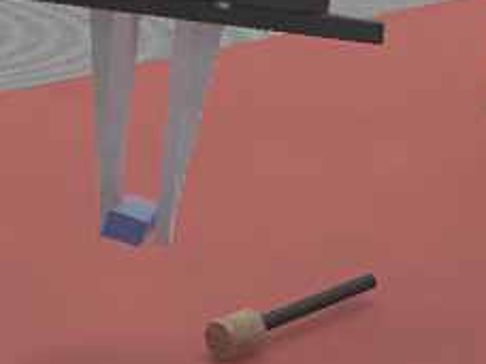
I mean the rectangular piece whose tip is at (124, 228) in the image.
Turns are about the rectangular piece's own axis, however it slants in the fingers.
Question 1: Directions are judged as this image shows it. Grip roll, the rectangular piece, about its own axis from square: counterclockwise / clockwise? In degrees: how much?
clockwise, 13°
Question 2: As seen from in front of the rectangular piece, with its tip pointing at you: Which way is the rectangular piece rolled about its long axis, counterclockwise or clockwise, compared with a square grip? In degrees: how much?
clockwise, 13°
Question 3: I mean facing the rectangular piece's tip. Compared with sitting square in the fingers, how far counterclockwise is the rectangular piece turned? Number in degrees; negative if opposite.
-13
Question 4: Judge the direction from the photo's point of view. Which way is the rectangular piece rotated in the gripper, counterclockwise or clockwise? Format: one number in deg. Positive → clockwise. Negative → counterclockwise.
13
